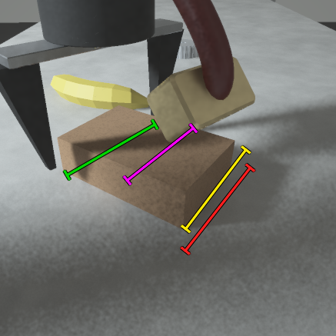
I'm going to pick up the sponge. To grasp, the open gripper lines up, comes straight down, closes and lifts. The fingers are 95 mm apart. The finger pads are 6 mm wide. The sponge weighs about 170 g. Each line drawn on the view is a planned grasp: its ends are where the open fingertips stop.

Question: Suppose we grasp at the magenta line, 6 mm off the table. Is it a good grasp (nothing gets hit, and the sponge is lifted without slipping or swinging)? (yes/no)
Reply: no
